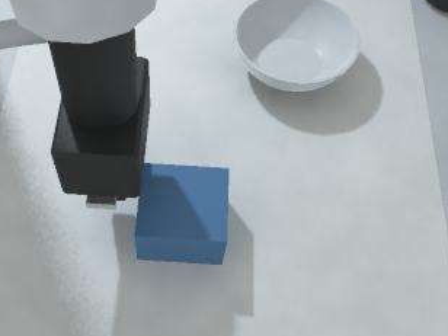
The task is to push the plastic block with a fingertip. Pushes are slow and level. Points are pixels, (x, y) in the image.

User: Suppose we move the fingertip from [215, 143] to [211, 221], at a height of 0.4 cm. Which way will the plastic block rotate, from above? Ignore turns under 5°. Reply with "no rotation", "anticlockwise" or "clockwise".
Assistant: clockwise
